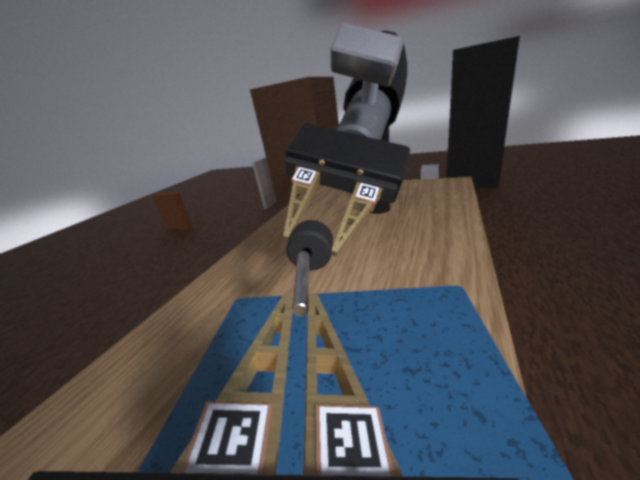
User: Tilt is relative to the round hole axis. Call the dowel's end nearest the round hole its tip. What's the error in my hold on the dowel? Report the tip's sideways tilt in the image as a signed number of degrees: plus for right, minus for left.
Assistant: -6.5°

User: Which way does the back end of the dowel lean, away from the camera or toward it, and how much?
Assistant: Toward the camera, 3.7 degrees.

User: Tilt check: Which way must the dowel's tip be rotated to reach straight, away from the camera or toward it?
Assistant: The tip must be rotated 3.7° toward the camera.

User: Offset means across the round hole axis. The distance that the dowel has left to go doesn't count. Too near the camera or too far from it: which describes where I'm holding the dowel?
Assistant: Too near the camera.

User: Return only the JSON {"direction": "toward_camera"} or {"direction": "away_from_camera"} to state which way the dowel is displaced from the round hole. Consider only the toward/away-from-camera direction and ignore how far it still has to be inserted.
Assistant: {"direction": "toward_camera"}
